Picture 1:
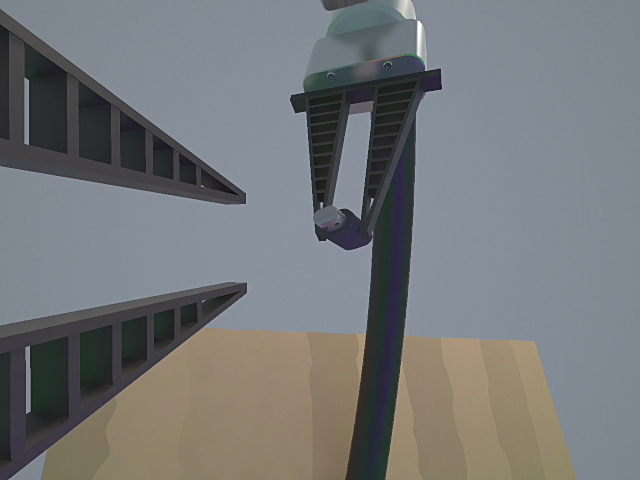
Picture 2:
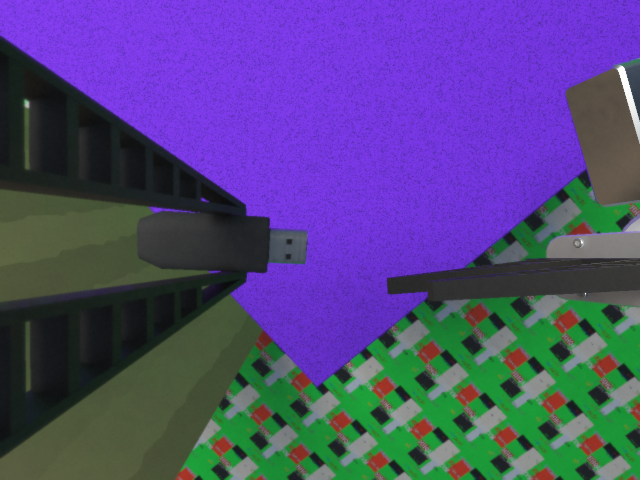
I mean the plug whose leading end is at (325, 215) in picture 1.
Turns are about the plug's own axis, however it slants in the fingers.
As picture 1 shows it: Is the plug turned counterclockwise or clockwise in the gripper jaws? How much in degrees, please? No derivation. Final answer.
16 deg counterclockwise
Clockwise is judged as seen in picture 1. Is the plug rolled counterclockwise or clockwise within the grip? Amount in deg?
16 deg counterclockwise
